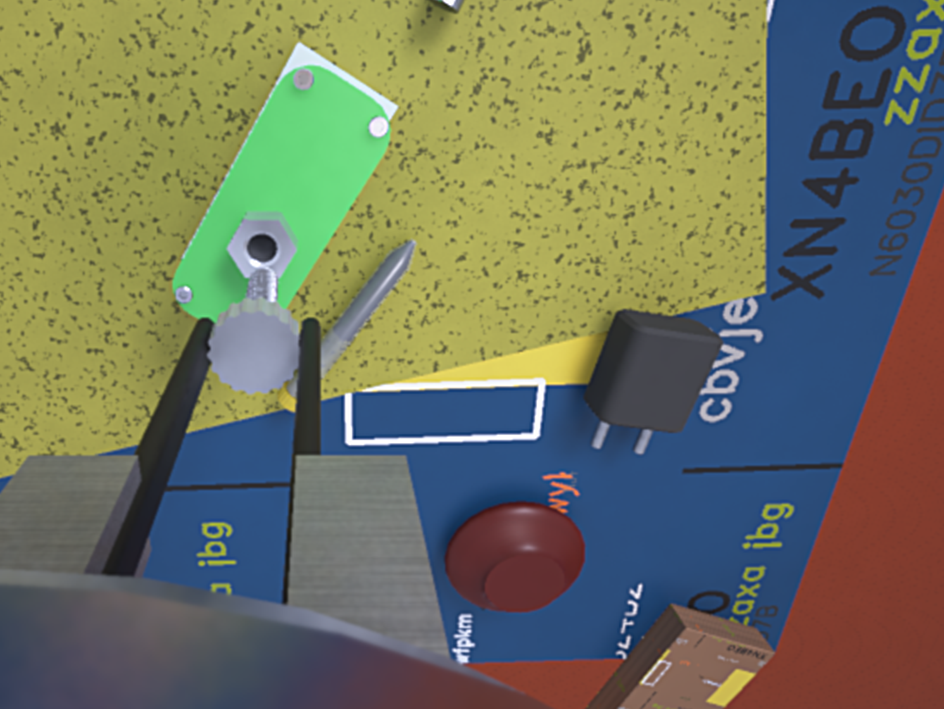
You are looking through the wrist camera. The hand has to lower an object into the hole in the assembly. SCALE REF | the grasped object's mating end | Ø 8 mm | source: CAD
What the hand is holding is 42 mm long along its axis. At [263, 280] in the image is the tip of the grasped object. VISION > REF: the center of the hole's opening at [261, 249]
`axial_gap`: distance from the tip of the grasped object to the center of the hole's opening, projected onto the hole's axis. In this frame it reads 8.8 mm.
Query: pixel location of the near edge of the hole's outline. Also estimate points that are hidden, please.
[265, 235]

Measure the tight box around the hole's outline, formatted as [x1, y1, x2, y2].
[246, 234, 277, 263]

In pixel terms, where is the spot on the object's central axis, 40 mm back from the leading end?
[255, 348]

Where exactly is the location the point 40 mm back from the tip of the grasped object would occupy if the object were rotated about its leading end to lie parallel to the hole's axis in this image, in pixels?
[246, 348]

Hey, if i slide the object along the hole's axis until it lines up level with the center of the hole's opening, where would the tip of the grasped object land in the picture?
[266, 269]

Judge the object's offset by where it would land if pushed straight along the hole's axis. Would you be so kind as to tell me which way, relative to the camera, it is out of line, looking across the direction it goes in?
Away from the camera

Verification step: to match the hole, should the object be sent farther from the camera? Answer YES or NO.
NO

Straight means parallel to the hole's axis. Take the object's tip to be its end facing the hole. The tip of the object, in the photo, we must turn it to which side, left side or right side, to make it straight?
right

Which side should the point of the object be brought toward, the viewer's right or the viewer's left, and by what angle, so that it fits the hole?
The viewer's right, 3°

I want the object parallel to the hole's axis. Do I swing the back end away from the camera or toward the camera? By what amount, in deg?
away, 1°

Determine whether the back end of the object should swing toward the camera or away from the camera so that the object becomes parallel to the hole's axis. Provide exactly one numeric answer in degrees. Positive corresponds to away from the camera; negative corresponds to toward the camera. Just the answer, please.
1
